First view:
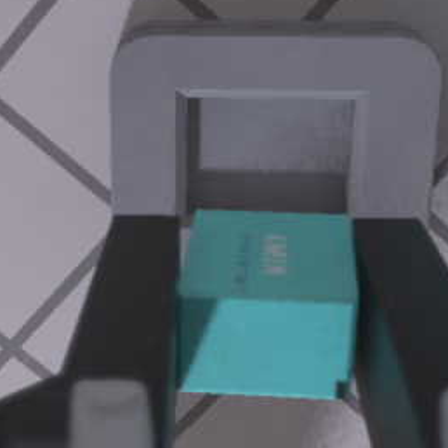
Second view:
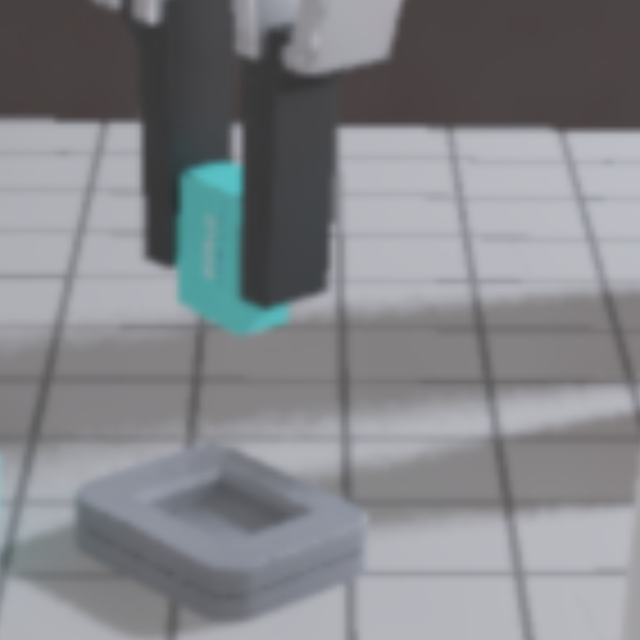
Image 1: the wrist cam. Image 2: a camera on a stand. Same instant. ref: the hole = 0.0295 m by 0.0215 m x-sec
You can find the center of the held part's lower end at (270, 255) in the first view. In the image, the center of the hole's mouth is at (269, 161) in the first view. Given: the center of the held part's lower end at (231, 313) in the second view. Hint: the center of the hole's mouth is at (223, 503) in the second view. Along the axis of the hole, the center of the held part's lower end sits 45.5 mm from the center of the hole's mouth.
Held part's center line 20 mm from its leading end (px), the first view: (266, 311)
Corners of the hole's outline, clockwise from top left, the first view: (187, 100), (356, 102), (348, 219), (185, 217)
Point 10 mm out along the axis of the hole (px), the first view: (271, 178)
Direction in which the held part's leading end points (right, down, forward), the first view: [0.12, -0.42, 0.90]
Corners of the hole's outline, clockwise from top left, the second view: (143, 496), (218, 470), (303, 511), (227, 538)
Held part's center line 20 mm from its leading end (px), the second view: (236, 228)
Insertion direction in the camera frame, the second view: [-0.06, 0.95, 0.31]
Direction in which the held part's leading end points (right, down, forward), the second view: [-0.12, 0.93, 0.35]
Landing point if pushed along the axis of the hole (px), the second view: (230, 505)
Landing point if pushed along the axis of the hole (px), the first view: (258, 163)
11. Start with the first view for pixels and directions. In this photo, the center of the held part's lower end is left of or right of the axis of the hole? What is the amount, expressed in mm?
1.9 mm left
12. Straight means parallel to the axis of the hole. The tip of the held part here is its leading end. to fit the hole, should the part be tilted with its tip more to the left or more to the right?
left
